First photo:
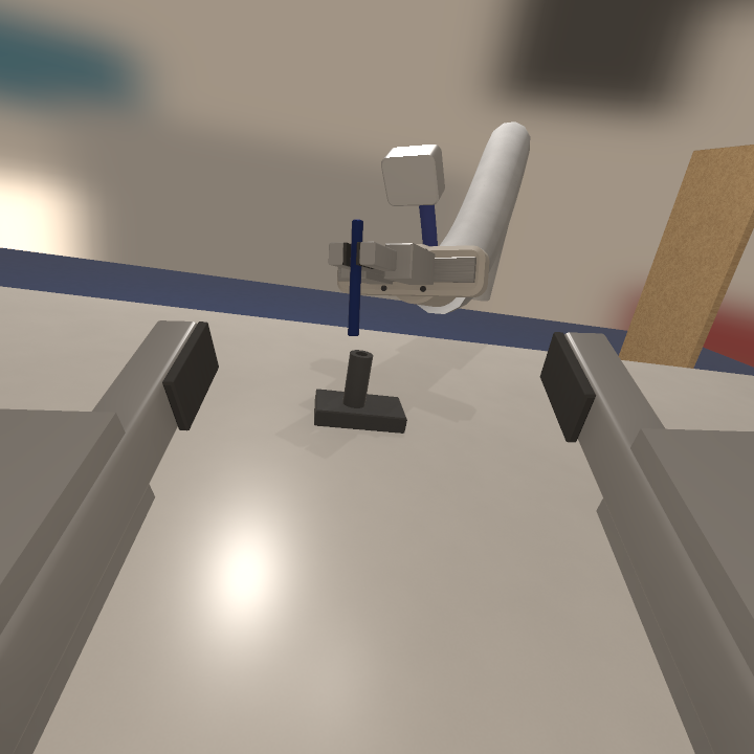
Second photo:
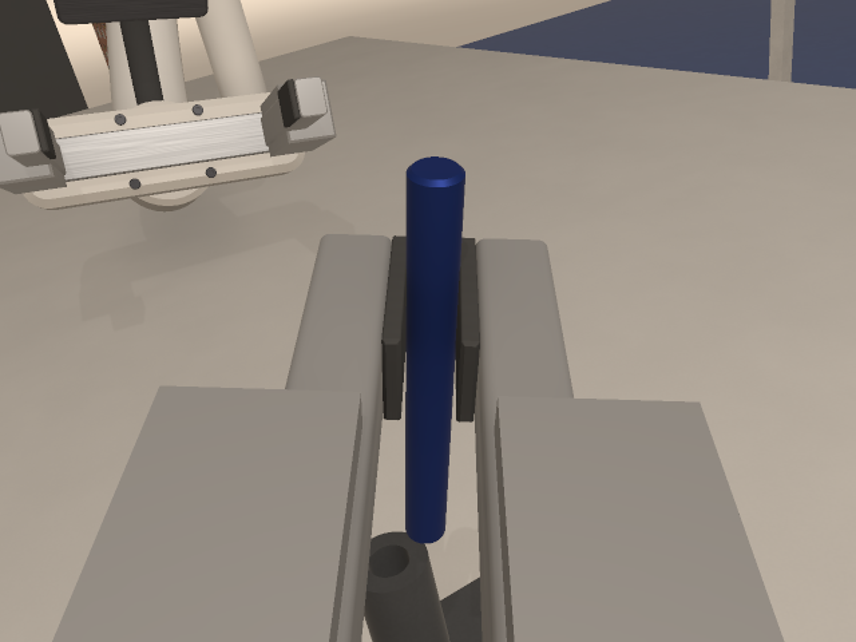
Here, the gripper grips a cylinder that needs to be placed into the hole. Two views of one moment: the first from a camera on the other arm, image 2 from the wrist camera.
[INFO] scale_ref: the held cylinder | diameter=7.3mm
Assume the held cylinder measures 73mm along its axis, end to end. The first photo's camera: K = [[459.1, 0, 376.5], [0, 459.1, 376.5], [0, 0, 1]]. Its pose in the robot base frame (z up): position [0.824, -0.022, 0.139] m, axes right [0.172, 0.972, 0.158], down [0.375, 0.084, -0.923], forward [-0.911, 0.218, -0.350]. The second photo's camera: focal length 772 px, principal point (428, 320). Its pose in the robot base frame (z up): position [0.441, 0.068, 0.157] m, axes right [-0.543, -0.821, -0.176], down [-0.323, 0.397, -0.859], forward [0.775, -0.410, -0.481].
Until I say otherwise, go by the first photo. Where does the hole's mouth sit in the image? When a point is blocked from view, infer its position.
(361, 353)
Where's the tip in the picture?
(353, 336)
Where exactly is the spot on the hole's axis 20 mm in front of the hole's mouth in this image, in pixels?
(366, 324)
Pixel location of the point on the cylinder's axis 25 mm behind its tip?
(354, 297)
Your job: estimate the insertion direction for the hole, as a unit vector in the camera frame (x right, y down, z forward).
[-0.16, 0.92, 0.35]
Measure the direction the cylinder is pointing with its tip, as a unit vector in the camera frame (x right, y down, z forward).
[-0.04, 0.99, 0.13]
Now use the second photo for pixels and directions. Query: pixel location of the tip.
(425, 528)
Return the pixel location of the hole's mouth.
(389, 560)
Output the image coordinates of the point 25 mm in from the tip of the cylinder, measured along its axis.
(428, 435)
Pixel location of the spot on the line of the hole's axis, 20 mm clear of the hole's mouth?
(366, 481)
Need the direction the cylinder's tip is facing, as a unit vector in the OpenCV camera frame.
[-0.02, 0.78, 0.63]
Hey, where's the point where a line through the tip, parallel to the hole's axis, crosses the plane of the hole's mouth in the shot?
(434, 565)
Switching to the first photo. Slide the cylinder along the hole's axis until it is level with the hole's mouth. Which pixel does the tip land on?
(351, 349)
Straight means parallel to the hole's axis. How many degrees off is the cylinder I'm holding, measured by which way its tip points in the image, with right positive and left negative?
6.3°
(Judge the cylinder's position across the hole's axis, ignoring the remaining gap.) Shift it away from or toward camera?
Toward
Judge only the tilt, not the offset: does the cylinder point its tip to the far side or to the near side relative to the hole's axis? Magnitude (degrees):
13.6 deg to the near side
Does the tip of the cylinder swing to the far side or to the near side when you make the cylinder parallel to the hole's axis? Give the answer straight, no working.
far side
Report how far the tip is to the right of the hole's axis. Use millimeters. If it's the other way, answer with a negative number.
-7
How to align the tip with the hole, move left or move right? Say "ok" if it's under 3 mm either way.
right
